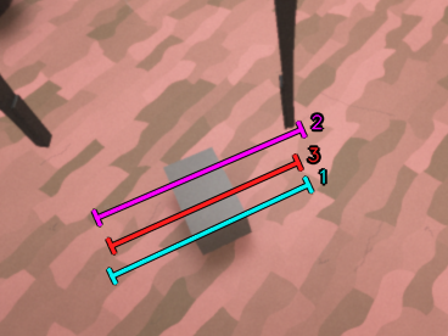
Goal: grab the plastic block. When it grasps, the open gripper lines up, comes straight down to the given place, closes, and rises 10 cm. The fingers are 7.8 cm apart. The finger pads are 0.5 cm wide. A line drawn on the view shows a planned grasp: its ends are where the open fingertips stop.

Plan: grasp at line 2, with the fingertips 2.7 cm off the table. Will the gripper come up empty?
Yes.
